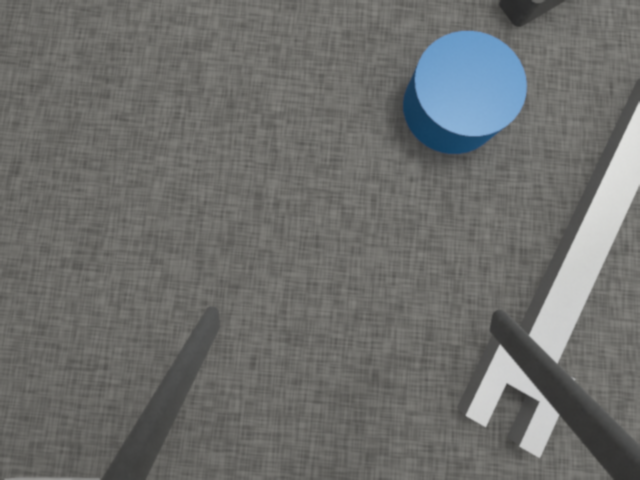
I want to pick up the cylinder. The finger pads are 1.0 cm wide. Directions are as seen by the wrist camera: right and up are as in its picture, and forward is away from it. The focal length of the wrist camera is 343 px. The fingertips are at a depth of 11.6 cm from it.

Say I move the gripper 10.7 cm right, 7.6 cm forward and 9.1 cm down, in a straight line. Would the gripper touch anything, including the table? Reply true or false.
true

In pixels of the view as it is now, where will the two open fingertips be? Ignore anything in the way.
(452, 450) and (614, 451)

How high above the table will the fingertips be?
-0.5 cm
